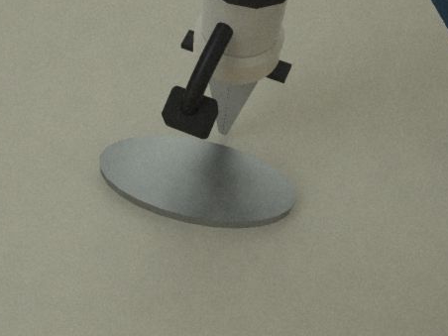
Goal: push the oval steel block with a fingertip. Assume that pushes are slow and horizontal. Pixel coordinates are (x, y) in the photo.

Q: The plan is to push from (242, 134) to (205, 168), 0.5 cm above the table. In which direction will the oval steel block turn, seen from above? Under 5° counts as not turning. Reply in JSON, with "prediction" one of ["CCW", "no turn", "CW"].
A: {"prediction": "no turn"}
